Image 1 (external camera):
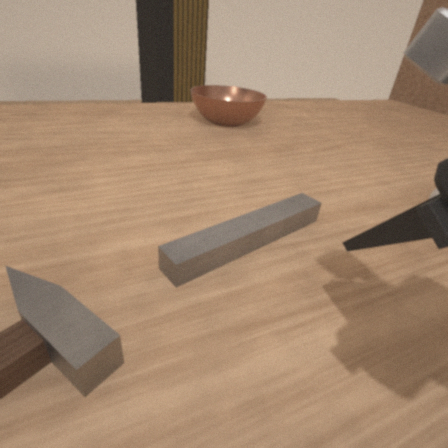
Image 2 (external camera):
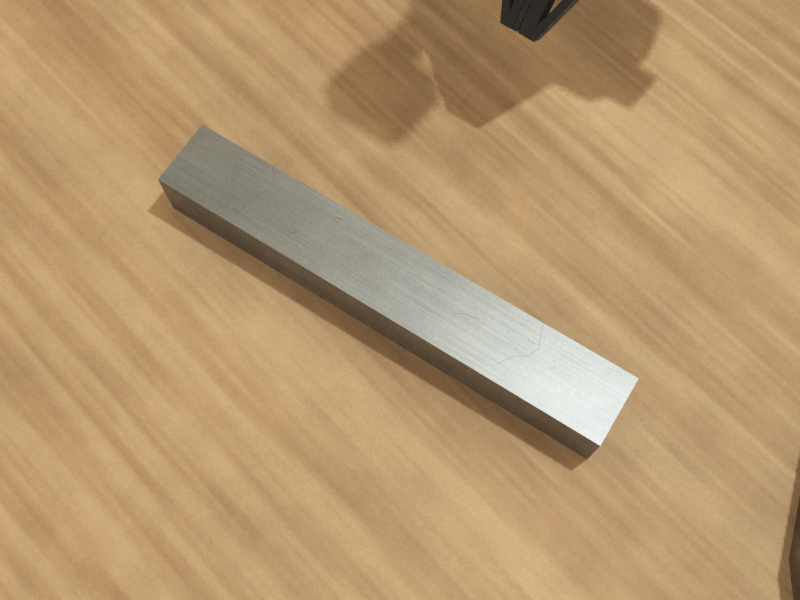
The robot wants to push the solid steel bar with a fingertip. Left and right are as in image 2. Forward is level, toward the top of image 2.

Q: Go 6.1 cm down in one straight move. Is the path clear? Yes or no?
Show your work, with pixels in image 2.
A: Path of the gripper's tip: (520, 30) to (504, 119)
Height above the table: 5.7 cm to -0.4 cm
After 5.5 cm, a finger hits the table at (513, 111).
Answer: No
